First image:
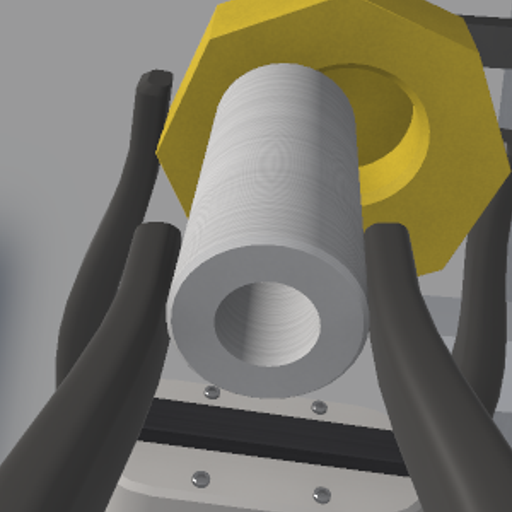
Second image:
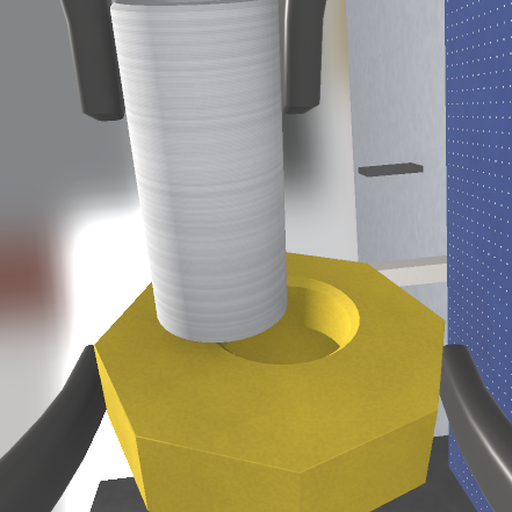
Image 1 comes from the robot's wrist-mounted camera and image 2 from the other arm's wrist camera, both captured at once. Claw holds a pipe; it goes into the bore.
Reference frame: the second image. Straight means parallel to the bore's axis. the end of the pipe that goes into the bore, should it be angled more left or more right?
left
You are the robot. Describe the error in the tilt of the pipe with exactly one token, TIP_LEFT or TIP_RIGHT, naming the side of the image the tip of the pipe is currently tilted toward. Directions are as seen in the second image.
TIP_RIGHT
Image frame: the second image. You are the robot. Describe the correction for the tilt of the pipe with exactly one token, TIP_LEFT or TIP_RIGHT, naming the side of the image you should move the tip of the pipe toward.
TIP_LEFT
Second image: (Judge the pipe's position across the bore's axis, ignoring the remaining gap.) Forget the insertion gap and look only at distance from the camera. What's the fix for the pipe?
Move it toward the camera.
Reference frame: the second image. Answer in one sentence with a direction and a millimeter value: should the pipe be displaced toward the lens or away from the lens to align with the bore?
It should be displaced 2.2 mm toward the lens.
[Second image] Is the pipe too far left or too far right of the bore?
left
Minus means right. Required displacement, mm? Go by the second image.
-14.5 mm
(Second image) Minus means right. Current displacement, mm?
14.5 mm
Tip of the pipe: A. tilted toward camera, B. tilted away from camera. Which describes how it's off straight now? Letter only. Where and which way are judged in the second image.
A
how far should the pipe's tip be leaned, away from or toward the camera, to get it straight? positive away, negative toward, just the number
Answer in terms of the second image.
+2°
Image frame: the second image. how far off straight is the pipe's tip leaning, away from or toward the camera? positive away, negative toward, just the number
-2°
